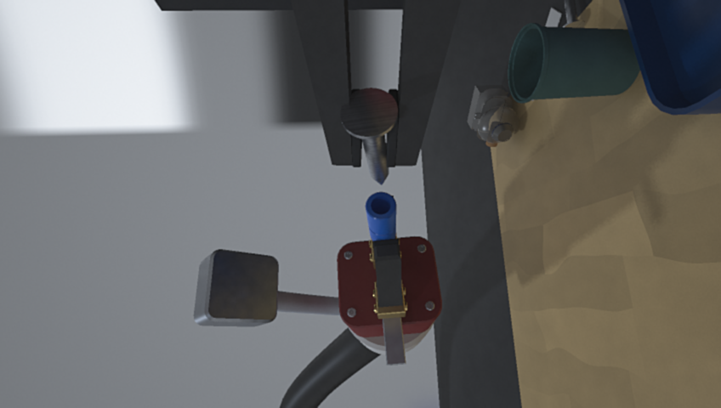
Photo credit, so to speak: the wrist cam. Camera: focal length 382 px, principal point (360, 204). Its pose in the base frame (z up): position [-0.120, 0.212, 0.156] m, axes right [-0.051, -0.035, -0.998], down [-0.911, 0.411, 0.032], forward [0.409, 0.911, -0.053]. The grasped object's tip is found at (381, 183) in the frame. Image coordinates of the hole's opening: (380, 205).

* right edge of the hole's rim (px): (390, 204)
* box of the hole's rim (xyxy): [370, 196, 390, 214]
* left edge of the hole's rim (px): (370, 206)
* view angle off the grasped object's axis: 24.3°
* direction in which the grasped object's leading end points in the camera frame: [0.12, 0.36, 0.93]
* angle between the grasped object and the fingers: 20.0°
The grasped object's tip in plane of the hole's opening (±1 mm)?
no
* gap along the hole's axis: 6 mm
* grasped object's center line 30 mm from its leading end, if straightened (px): (378, 128)
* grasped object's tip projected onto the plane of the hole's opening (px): (382, 192)
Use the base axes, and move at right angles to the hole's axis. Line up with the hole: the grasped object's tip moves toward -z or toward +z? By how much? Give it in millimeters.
+z, 1 mm
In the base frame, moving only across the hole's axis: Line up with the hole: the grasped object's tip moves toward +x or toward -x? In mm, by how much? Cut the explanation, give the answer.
-x, 5 mm
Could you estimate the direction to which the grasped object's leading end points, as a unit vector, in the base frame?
[0.05, 0.99, -0.16]
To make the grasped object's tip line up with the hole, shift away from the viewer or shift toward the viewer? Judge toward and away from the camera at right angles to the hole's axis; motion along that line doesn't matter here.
toward
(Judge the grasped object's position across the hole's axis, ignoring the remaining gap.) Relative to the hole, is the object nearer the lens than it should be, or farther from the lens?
Farther
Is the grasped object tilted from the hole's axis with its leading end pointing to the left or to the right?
right
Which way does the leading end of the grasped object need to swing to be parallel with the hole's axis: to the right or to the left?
left
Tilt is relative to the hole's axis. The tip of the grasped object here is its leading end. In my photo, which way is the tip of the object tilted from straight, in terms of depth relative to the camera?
Away from the camera
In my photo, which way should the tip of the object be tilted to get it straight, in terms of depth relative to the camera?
Toward the camera
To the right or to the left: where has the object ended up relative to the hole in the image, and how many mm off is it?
To the right, 1 mm
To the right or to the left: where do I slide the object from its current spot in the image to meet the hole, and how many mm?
To the left, 1 mm
